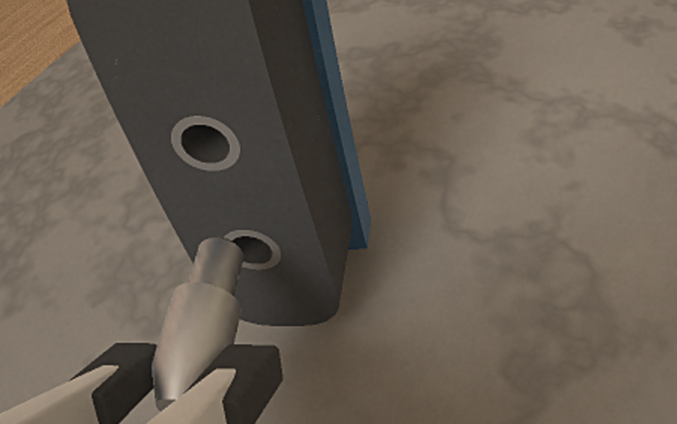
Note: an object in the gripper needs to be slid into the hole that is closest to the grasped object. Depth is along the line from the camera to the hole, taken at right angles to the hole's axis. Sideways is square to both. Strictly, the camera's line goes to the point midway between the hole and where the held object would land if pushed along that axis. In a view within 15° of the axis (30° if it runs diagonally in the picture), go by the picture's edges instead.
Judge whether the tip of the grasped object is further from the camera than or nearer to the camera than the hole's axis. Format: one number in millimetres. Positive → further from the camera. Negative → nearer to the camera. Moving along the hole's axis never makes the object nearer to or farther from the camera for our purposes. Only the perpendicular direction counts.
-8.3
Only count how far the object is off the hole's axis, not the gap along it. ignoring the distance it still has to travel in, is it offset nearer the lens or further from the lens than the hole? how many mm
nearer the lens, 8.3 mm
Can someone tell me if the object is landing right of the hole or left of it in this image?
It's landing left of it.
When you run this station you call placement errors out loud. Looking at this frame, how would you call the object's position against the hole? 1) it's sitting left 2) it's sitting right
1
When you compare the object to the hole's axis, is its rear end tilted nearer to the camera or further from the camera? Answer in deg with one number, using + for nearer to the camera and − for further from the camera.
0
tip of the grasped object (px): [222, 247]
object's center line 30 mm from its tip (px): [188, 376]
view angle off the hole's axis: 54°
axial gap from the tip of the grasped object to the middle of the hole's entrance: 7.5 mm
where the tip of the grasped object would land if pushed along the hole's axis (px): [231, 220]
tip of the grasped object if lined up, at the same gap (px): [243, 277]
